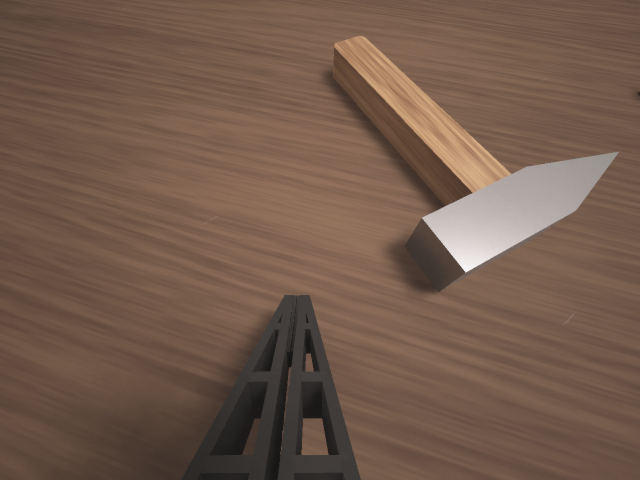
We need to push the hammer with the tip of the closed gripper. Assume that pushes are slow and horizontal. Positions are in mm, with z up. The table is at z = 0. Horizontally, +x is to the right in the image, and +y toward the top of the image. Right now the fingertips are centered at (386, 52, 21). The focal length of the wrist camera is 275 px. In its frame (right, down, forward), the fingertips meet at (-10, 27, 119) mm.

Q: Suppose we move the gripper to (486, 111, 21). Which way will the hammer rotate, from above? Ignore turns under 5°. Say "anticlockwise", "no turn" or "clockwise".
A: clockwise
